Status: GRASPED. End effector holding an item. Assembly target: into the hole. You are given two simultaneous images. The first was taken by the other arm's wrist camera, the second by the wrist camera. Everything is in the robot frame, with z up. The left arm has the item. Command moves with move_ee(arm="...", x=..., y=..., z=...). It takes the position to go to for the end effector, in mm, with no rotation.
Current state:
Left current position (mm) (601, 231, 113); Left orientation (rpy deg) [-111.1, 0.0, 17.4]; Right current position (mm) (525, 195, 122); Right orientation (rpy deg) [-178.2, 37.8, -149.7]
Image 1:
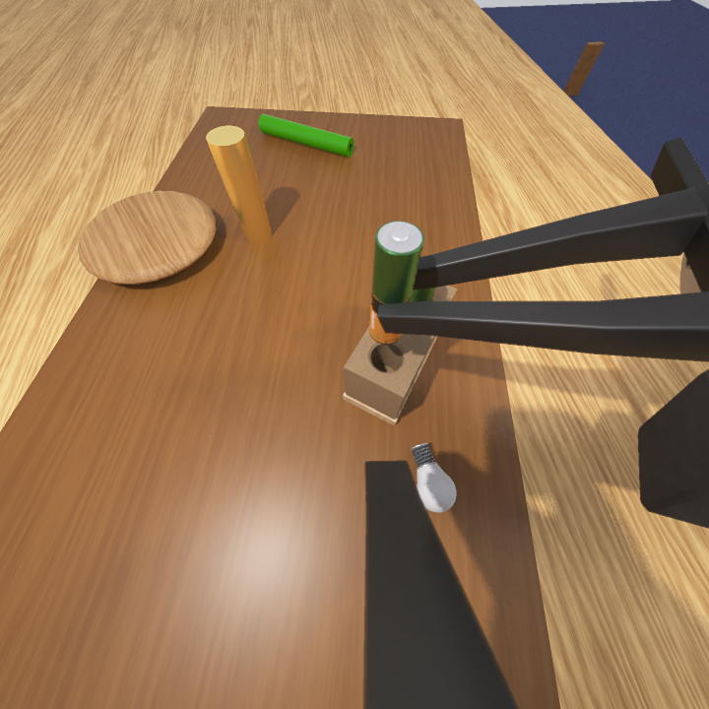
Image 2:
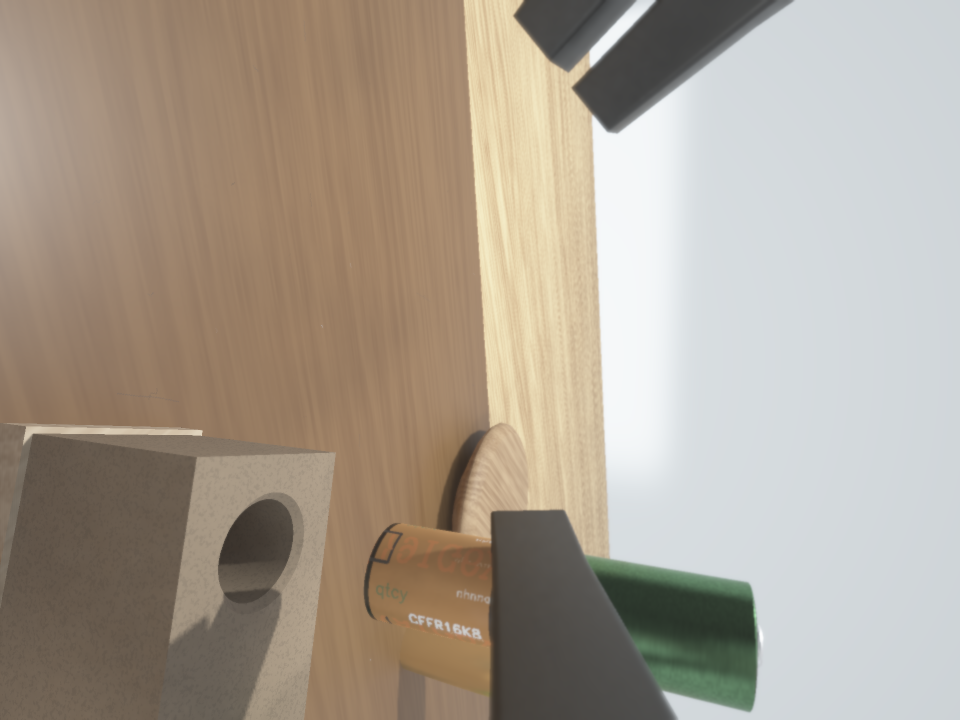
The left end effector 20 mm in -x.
move_ee(arm="left", x=581, y=231, z=113)
